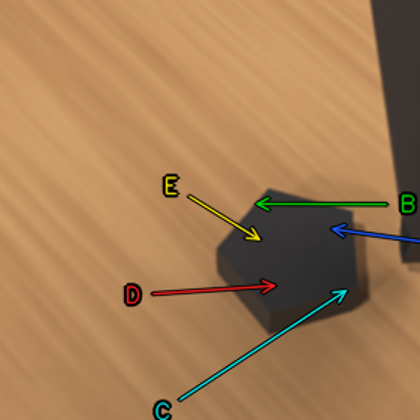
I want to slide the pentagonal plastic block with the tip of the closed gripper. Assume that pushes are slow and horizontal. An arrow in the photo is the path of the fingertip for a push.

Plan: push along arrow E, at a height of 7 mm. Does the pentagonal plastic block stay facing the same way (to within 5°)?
Yes.

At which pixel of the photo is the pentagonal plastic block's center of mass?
[292, 260]

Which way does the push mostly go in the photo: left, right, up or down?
right

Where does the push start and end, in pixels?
From [189, 196] to [259, 239]
